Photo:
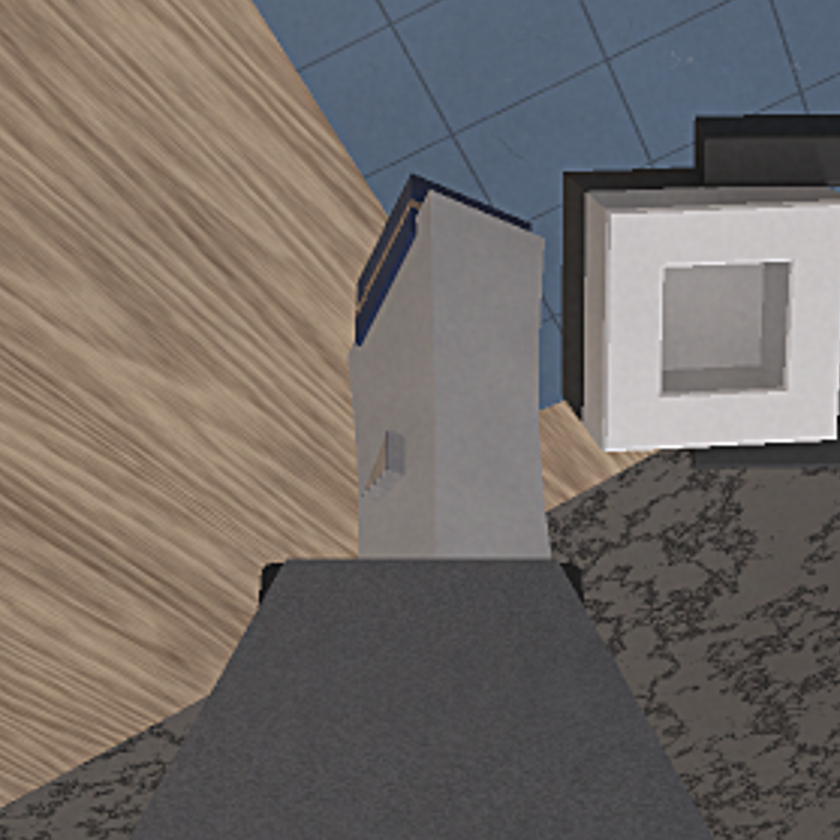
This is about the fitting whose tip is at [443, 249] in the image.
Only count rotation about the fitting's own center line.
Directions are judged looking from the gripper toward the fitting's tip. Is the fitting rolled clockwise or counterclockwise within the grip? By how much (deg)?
Clockwise, 25°
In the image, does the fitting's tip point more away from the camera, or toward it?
Away
